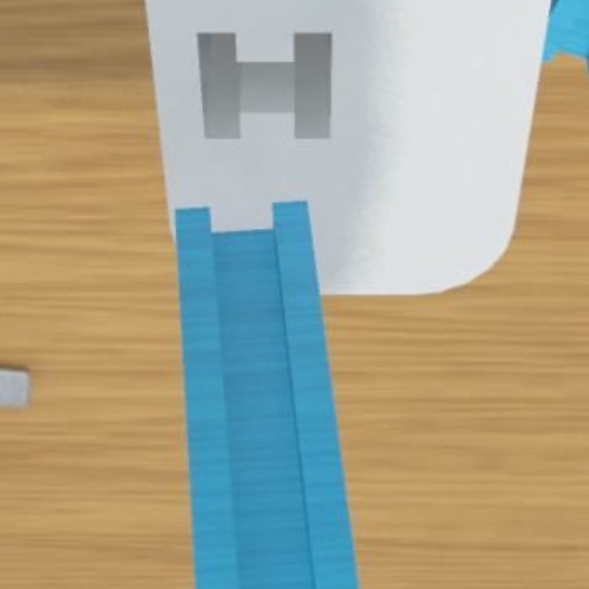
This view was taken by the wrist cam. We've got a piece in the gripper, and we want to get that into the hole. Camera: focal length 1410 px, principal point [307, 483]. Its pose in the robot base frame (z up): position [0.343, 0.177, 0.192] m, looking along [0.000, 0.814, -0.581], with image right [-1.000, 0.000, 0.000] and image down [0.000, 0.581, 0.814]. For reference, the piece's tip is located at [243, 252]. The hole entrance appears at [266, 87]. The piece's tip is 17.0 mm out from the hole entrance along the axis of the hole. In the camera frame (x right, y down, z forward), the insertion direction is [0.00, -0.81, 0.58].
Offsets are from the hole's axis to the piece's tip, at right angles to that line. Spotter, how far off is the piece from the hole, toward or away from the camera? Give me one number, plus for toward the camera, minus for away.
-9.9 mm

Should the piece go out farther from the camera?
No

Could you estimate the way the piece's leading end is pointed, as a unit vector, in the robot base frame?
[0.09, 0.00, -1.00]

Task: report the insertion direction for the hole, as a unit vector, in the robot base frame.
[0.00, 0.00, -1.00]

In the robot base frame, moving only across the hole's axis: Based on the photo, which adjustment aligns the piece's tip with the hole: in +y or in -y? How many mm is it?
-y, 9.8 mm

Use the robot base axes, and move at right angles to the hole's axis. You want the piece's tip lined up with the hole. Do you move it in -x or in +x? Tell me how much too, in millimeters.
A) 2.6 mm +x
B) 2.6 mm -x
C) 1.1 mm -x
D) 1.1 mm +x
B

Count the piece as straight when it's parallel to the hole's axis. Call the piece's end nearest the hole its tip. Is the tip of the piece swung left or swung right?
It's swung left.

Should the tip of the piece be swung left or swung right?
It should be swung right.

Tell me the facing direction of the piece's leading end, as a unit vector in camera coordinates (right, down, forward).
[-0.09, -0.81, 0.58]

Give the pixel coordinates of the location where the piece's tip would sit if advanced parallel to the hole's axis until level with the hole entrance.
[247, 152]

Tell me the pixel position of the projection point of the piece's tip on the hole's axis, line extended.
[263, 188]
